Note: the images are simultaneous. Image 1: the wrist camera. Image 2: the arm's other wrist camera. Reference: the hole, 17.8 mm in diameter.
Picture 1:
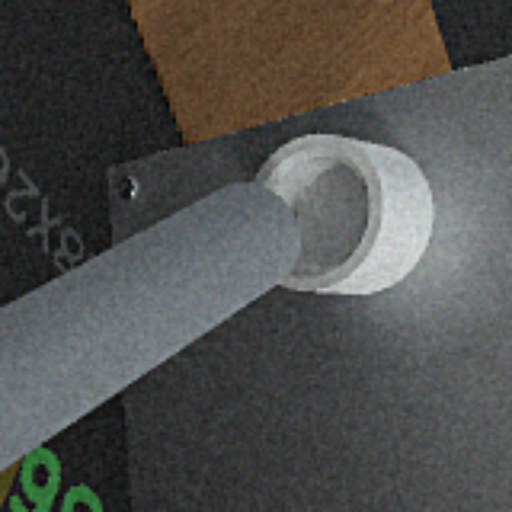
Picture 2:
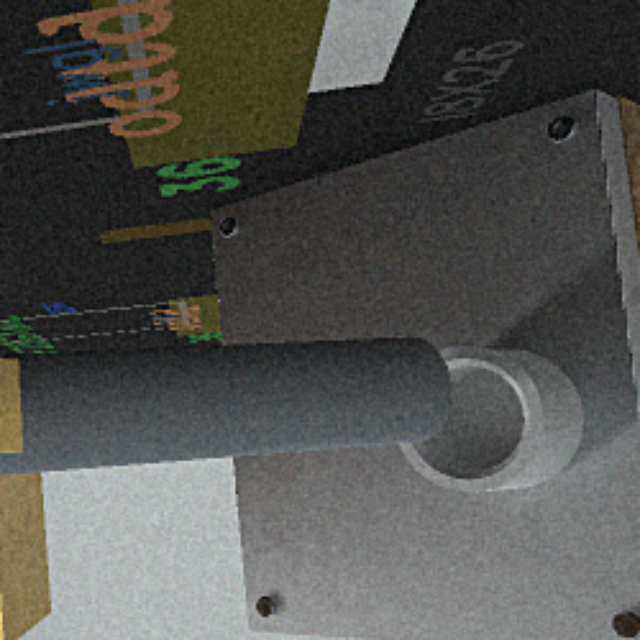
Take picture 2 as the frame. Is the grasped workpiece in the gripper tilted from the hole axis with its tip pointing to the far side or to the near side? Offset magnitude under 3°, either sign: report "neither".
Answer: Near side
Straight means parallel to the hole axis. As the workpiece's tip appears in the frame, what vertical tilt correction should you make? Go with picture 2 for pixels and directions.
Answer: Tip tilted down
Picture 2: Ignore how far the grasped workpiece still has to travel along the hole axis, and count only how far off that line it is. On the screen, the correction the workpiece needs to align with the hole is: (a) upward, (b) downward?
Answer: (b) downward
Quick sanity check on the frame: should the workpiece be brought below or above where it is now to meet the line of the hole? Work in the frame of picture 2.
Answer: Below
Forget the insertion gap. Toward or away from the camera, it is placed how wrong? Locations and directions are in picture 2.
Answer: Too far away from the camera
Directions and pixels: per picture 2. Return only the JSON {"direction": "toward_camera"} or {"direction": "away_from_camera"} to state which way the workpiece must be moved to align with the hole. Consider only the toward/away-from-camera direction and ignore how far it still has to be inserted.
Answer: {"direction": "toward_camera"}
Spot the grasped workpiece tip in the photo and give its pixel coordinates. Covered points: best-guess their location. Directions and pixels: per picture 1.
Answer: [248, 236]
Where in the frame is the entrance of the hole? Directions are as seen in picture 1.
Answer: [310, 213]
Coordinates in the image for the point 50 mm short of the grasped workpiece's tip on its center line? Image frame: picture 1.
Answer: [61, 350]
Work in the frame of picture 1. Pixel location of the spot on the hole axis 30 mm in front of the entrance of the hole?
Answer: [196, 197]
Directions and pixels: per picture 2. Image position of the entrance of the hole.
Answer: [464, 418]
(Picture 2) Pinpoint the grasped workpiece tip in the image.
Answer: [411, 389]
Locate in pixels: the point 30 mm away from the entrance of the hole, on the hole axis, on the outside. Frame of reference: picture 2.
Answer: [370, 419]
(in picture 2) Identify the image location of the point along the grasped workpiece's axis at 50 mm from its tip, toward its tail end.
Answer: [139, 406]
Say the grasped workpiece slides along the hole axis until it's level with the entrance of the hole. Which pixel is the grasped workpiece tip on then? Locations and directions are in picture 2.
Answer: [440, 390]
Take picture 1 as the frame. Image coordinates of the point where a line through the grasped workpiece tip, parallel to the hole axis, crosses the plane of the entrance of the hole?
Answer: [283, 240]
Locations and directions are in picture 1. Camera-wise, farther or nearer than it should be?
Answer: Farther
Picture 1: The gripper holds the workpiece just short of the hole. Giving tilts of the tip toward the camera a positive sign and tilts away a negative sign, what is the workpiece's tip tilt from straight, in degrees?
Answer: -8°
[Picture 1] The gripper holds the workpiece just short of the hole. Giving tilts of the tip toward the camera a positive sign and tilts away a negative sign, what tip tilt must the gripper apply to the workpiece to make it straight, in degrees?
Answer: +8°
